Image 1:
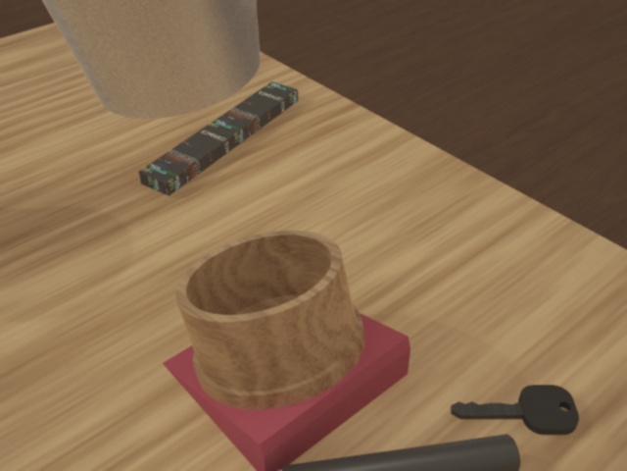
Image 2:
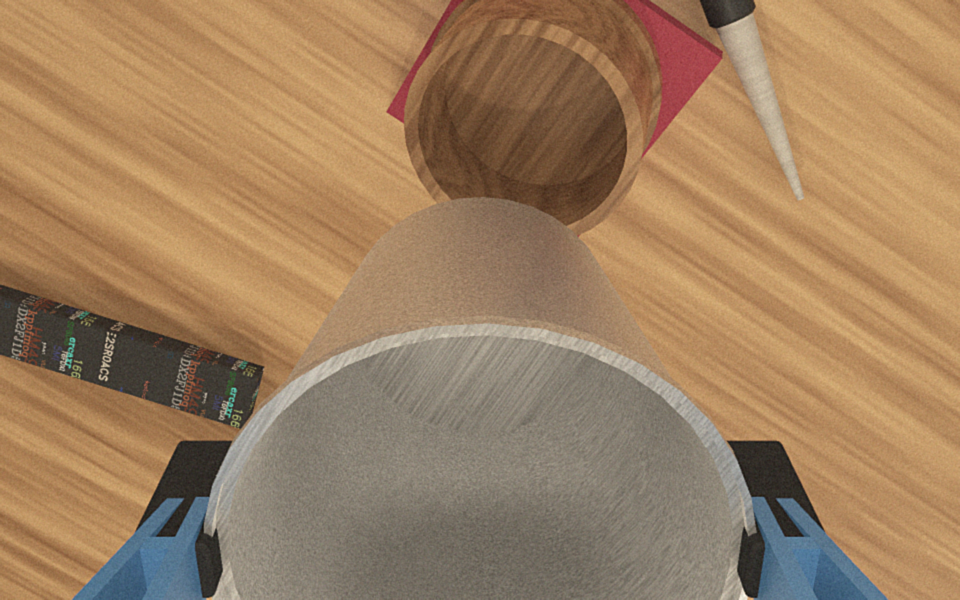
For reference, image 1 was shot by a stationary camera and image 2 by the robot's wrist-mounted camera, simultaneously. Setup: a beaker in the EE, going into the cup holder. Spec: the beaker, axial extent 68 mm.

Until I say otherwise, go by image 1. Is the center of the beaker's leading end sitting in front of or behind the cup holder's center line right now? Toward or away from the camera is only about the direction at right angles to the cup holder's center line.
In front
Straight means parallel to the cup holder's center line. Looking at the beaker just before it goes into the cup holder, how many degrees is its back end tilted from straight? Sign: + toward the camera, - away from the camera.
+15°
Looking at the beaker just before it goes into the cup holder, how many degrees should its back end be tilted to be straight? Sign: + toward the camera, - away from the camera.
-15°
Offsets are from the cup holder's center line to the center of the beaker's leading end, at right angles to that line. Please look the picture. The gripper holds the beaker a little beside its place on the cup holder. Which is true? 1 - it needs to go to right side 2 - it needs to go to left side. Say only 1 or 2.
1
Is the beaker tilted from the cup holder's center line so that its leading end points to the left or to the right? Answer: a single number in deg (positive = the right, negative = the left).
0
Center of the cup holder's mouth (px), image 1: (258, 271)
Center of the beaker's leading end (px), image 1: (179, 72)
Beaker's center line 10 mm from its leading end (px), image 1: (169, 41)
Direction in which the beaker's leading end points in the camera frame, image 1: [0.14, 0.73, 0.66]
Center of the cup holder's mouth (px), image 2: (520, 138)
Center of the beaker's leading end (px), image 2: (480, 322)
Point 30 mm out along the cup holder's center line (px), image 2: (494, 194)
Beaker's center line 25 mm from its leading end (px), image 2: (480, 391)
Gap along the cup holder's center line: 73.5 mm
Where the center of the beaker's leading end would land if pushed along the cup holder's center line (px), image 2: (547, 154)
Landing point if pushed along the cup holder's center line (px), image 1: (241, 281)
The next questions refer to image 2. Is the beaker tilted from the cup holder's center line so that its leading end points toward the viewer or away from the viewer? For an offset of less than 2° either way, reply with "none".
Away
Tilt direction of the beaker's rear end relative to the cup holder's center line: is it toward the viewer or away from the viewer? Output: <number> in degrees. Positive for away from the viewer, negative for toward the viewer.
-12
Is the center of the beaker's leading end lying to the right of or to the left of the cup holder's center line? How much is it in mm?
7.5 mm right
